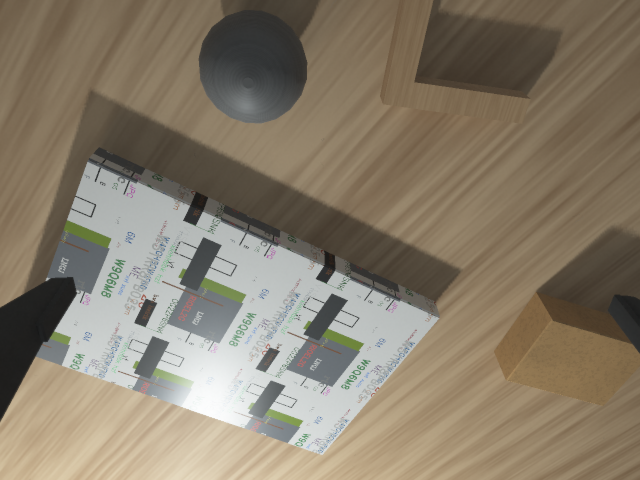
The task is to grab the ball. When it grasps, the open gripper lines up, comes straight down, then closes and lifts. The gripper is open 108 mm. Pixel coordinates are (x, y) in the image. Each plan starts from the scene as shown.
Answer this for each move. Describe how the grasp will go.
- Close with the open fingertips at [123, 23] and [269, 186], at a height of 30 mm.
The fingers miss it, and close on air.
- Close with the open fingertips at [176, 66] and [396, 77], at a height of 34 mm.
A finger catches its edge, and pushes it aside.
